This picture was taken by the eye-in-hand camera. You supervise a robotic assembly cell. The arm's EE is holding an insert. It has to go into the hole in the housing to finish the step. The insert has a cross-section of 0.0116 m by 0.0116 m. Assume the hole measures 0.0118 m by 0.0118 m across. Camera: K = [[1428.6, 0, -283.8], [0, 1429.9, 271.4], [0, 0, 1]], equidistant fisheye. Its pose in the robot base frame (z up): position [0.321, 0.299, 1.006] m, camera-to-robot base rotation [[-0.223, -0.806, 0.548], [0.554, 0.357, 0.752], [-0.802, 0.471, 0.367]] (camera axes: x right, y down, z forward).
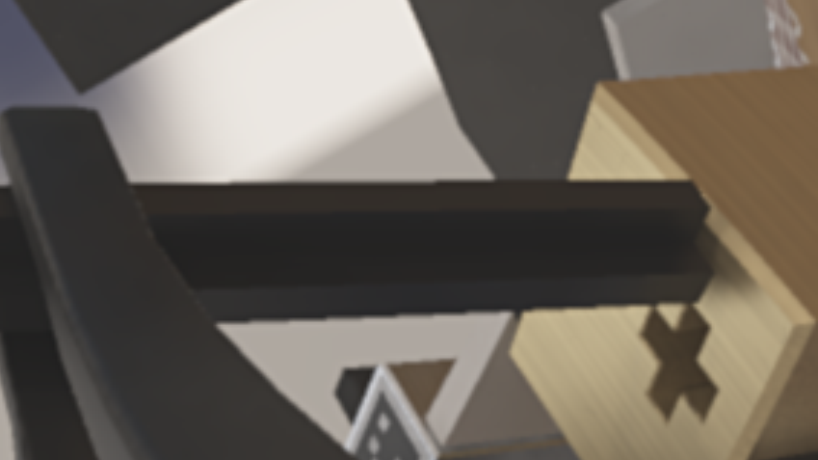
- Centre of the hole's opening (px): [677, 362]
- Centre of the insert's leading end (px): [677, 243]
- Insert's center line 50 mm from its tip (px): [174, 255]
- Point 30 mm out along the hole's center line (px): [412, 412]
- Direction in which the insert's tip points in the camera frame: [1.00, -0.02, 0.01]
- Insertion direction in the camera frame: [0.99, -0.12, 0.02]
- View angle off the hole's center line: 51 deg
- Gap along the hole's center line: 1.7 mm
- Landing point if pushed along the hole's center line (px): [690, 241]
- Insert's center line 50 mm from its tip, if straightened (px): [180, 314]
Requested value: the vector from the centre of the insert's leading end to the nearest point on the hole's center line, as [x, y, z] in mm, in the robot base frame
[-7.3, 7.1, 5.5]
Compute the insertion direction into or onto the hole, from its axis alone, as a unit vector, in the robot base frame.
[-0.12, 0.53, -0.84]
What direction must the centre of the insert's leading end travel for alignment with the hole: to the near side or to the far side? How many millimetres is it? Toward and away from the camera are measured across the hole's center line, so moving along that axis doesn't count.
Far side, 4.7 mm
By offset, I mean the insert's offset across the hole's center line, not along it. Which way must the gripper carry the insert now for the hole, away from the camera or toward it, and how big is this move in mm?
Away from the camera, 4.7 mm.
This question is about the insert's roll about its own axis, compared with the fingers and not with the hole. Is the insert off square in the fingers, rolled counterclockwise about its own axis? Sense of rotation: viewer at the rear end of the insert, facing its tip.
No
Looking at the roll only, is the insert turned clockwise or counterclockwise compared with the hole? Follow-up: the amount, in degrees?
Clockwise, 4 deg
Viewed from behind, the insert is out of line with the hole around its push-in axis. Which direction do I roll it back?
Counterclockwise
